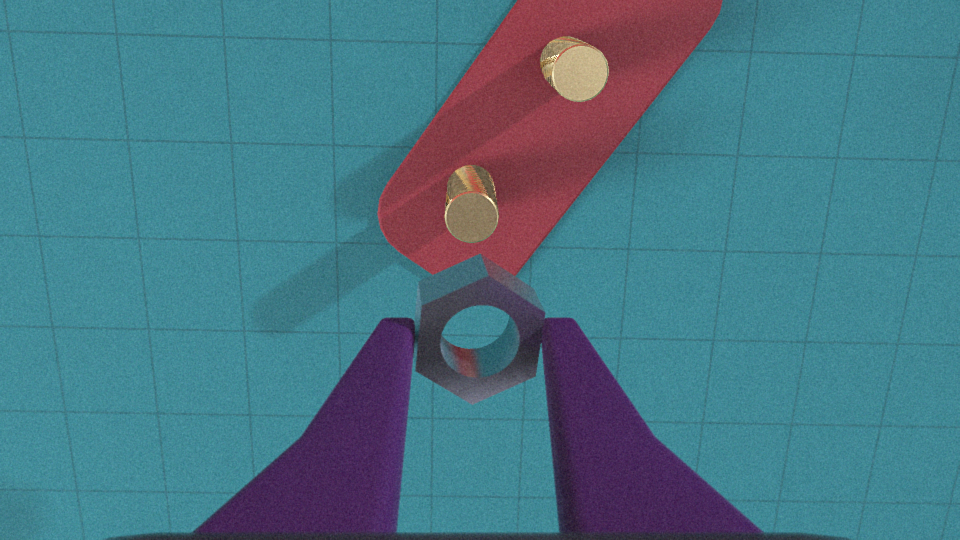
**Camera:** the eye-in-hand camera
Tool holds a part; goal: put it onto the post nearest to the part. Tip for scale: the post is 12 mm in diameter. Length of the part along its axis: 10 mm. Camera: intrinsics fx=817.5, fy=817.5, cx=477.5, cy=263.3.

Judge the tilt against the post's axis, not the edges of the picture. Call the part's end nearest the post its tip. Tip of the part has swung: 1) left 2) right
1

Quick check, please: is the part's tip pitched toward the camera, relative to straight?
Yes

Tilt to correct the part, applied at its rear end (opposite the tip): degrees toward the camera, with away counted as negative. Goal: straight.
2.1°

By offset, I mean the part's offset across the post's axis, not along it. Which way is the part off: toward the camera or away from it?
Away from the camera, 4.9 mm.

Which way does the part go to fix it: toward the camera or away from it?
Toward the camera, 4.9 mm.

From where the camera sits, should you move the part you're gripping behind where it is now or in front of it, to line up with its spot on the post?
In front
